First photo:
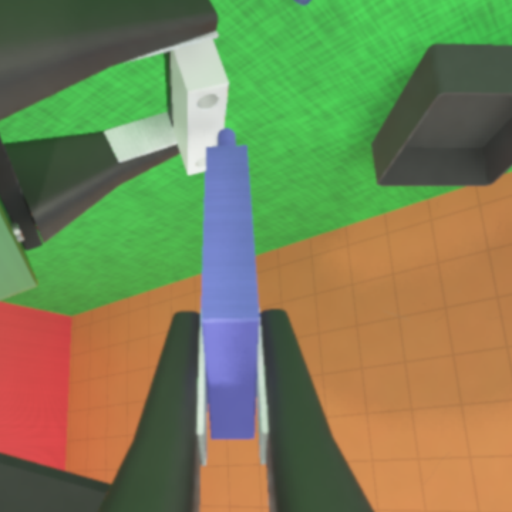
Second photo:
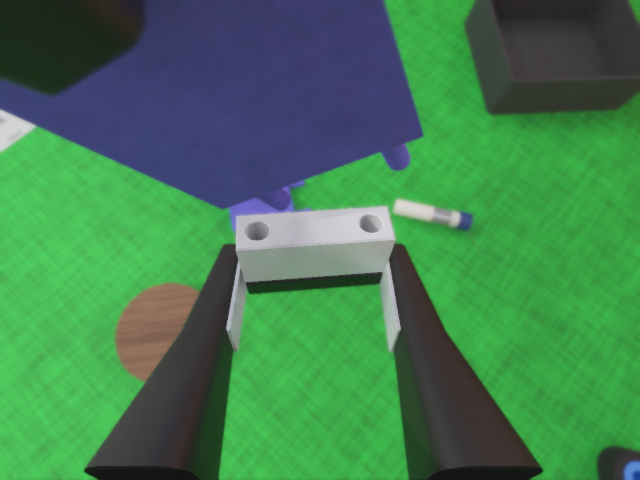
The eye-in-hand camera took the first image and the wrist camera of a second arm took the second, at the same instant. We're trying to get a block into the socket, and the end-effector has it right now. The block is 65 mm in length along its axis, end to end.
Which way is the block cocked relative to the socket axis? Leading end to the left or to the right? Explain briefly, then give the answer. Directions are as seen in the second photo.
Leading end at [337, 182]
30 mm back along its center line: [261, 105]
If it were straight, that would be at [352, 33]
The difference has a component of 85.4 px to the left
At about 7.3 px/mm, that's 85.4 / 7.3 = 11.7 mm
Its tail end leans asin(11.7 / 30) = 23° that way, so its leading end points to the right
=> right
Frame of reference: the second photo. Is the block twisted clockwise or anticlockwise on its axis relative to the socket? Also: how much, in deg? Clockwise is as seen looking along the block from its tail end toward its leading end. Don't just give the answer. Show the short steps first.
Across its leading end, its midline runs from [274, 204] to [410, 157]
Matched to the socket, that would run from [274, 203] to [410, 158]
So it's rolled about 1° anticlockwise
=> anticlockwise, 1°
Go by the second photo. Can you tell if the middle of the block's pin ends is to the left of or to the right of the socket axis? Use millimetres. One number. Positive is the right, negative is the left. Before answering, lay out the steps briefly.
Leading end at [337, 182], socket at [314, 226]
Gap along the axis ≈ 11.5 mm
Pushed straight in, it lands at [334, 216]
Its miss has a component of 18.7 px to the right
Scale that way ≈ 4.33 px/mm
Offset = 18.7 / 4.33 = 4.3 mm
=> 4.3
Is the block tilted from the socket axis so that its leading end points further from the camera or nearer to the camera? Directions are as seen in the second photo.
further
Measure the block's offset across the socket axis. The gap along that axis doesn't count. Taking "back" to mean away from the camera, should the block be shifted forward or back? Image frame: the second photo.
forward
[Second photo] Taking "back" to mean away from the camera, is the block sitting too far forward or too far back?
too far back
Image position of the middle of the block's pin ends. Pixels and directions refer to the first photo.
[227, 180]
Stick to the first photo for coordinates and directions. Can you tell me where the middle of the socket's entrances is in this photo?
[206, 135]
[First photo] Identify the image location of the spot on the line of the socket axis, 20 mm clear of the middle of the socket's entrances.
[229, 202]
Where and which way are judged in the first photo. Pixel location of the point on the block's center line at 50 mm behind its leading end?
[230, 323]
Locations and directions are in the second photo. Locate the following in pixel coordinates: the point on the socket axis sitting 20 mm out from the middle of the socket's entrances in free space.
[316, 162]
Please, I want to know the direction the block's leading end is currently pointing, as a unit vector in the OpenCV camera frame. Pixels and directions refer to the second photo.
[0.40, 0.19, 0.90]
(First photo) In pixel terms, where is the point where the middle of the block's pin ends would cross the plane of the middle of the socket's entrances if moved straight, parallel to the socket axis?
[214, 143]
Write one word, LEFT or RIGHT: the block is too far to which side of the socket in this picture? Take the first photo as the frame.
RIGHT
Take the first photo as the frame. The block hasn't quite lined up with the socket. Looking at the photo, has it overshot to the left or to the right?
It has overshot to the right.
